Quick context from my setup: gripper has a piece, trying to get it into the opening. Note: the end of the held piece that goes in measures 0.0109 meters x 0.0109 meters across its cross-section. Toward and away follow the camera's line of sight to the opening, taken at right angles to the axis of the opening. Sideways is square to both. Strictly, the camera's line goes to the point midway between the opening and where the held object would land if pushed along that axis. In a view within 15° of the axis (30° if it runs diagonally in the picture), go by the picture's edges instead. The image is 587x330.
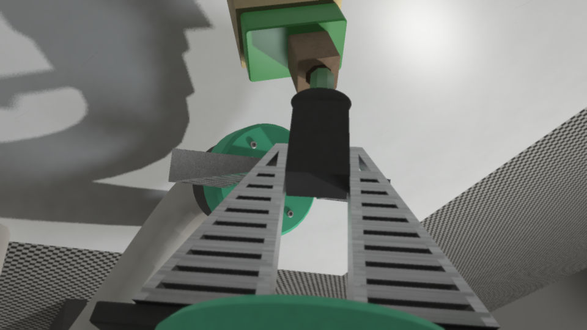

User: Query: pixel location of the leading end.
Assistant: (322, 77)
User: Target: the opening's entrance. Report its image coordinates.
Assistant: (318, 76)
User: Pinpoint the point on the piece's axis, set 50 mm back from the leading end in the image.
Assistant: (318, 156)
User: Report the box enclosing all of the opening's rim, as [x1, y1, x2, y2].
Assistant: [305, 64, 330, 86]
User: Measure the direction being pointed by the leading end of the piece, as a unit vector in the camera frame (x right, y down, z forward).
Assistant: [0.08, -0.77, 0.64]
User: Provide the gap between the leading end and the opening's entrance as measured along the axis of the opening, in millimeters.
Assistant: 1.7 mm
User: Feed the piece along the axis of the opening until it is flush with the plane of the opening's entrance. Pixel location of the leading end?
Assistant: (321, 75)
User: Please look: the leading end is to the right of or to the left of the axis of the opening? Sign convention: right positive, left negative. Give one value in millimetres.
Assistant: +1.5
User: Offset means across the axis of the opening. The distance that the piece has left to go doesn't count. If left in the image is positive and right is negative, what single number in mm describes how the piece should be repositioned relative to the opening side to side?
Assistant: +1.5 mm
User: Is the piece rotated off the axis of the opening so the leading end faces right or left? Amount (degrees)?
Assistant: right, 16 deg
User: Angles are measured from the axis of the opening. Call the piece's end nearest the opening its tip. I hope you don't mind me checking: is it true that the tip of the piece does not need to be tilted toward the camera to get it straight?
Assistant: No
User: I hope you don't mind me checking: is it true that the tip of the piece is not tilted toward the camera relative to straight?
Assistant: Yes
